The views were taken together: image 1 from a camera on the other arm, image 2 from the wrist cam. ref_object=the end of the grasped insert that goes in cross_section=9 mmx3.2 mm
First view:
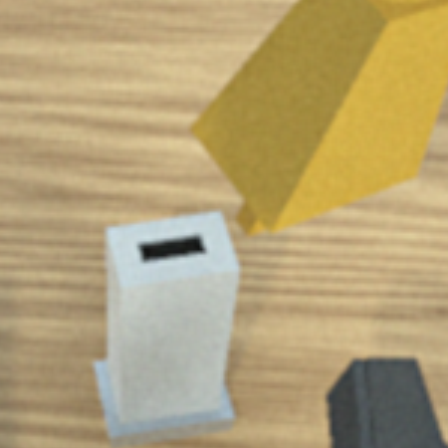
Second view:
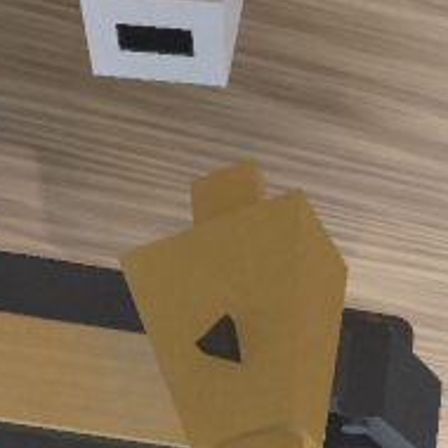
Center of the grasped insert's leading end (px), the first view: [265, 219]
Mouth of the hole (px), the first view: [171, 248]
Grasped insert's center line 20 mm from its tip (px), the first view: [328, 111]
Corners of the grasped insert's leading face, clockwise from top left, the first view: [234, 220], [283, 202], [296, 218], [247, 237]
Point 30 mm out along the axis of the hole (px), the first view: [182, 86]
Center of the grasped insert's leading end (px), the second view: [225, 176]
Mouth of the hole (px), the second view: [155, 40]
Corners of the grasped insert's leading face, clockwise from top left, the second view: [190, 181], [251, 157], [261, 172], [201, 195]
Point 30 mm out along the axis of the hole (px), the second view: [112, 224]
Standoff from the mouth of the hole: 12.8 mm
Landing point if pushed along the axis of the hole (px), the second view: [239, 104]
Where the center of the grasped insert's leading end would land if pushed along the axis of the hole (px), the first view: [255, 281]
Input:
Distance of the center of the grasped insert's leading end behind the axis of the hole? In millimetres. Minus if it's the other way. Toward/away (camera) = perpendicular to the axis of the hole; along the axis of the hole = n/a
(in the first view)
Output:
-4.7
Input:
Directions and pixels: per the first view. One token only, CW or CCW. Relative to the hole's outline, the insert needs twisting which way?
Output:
CW
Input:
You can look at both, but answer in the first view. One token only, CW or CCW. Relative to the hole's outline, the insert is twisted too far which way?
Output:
CCW
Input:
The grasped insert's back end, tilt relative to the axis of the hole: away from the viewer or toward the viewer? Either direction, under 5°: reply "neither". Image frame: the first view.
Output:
neither
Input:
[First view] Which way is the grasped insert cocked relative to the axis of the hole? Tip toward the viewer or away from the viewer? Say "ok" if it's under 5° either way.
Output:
ok
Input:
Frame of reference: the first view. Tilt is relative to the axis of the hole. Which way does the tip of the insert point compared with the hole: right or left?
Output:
Left
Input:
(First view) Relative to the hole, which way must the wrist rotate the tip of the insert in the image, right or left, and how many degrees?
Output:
Right, 14 degrees
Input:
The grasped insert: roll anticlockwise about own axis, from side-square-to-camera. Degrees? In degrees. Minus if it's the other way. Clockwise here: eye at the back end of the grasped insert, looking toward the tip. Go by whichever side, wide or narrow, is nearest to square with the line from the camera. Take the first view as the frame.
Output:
-31
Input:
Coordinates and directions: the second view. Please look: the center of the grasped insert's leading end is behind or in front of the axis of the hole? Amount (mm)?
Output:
5.8 mm behind
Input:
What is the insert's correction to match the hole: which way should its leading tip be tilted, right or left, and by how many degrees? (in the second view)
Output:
Right, 14 degrees
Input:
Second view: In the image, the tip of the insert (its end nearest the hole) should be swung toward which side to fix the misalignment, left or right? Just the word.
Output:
right
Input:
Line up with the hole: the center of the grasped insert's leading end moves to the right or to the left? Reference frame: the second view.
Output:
Left
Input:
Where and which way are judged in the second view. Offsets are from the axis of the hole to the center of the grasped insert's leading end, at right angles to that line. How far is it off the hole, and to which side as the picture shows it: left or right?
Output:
12.1 mm to the right
